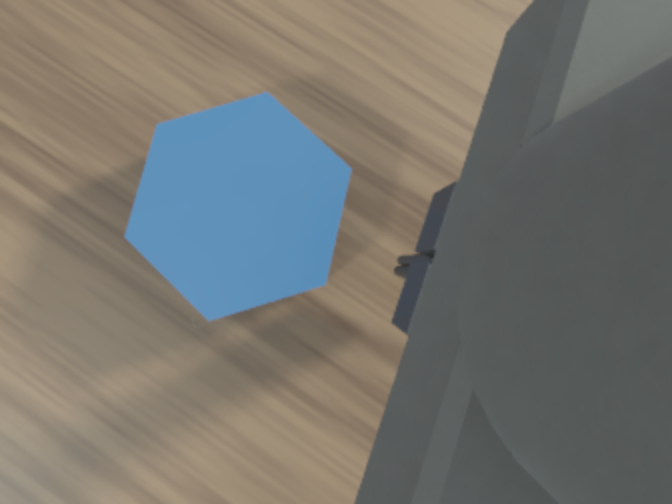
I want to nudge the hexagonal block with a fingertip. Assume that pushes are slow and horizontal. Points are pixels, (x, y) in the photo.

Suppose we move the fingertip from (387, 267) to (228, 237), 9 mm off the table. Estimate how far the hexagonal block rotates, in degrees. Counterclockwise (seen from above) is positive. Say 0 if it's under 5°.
-28
